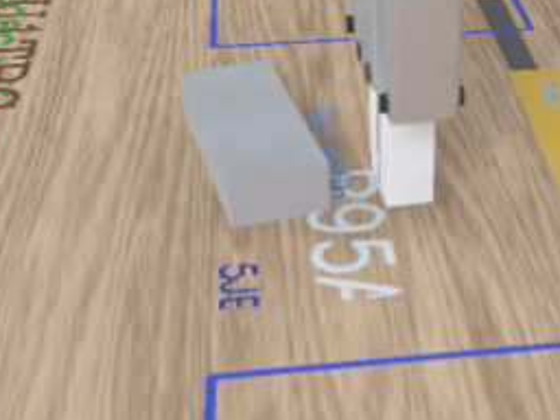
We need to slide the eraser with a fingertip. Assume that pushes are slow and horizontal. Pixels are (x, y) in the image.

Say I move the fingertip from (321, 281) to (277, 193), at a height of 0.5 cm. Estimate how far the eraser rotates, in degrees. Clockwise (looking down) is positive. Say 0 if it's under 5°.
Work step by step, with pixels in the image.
In the image, it goes mostly up.
The center of mass is at (251, 137).
The push's line passes through the center of mass.
Pushing up, through the center of mass, slides it with almost no turn.
Answer: 0
